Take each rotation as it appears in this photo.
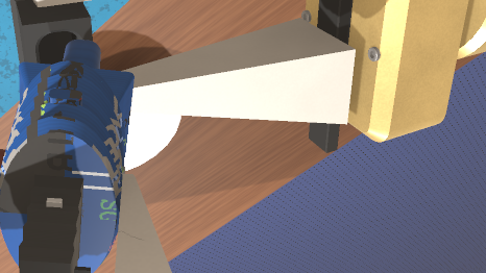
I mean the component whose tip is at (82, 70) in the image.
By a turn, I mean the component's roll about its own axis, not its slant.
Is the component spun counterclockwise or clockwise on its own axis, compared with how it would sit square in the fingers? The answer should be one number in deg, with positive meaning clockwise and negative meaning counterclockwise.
6.9
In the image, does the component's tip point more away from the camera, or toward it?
Away
